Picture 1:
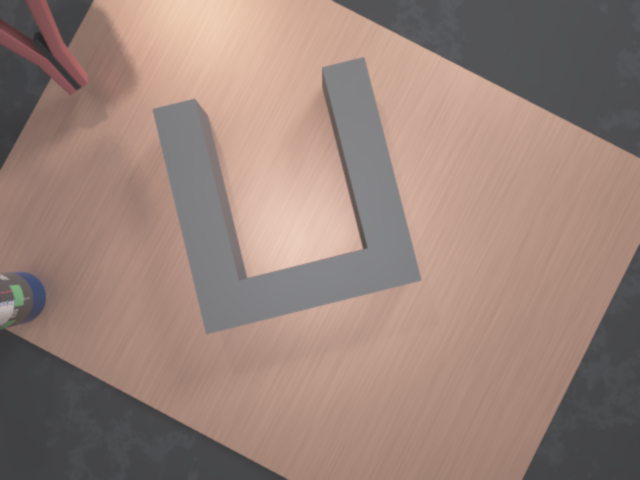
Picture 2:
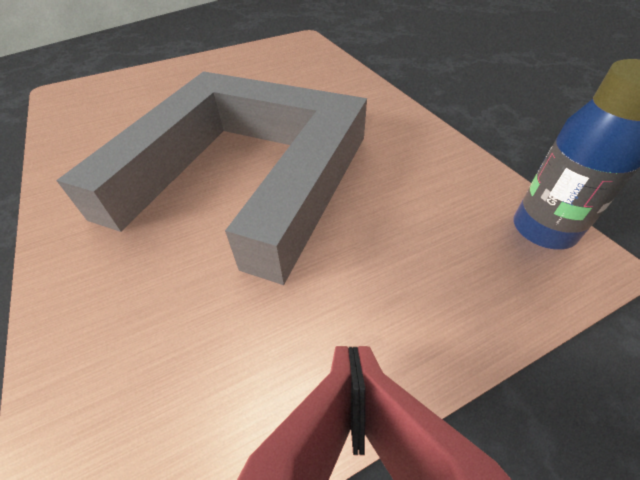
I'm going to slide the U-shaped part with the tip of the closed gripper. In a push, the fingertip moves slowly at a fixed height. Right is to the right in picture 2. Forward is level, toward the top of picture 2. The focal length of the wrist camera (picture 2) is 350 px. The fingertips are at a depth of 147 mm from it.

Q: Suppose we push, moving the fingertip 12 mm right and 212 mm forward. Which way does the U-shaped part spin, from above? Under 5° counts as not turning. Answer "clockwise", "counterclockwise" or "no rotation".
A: counterclockwise
